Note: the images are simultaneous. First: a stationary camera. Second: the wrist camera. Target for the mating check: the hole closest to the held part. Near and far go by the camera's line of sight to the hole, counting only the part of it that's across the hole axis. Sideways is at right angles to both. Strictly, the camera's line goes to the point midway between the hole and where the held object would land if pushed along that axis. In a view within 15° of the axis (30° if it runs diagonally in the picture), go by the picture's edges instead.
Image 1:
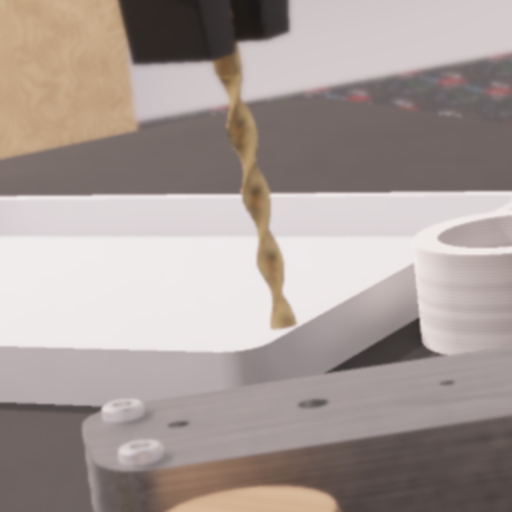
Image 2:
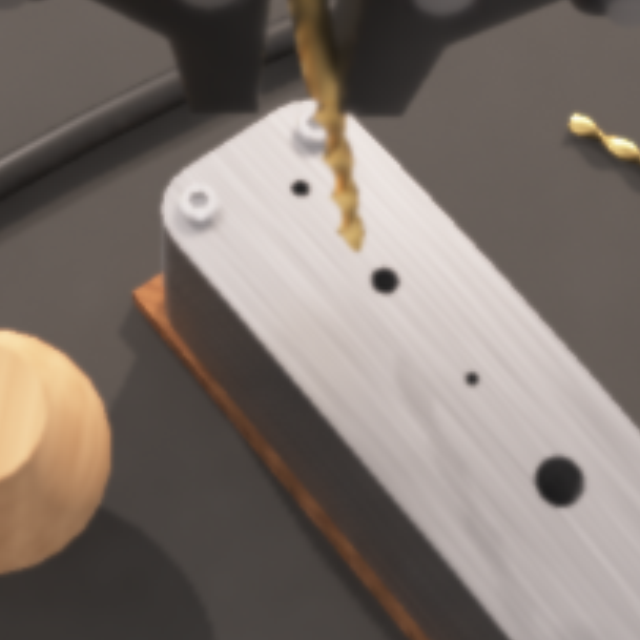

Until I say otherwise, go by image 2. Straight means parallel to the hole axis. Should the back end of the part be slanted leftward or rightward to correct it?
It should be slanted rightward.
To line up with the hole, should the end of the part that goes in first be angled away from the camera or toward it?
toward
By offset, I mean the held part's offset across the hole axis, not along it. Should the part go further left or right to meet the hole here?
right
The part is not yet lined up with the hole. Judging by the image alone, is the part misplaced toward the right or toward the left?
Toward the left
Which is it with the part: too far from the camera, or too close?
Too close to the camera, 2.5 mm.
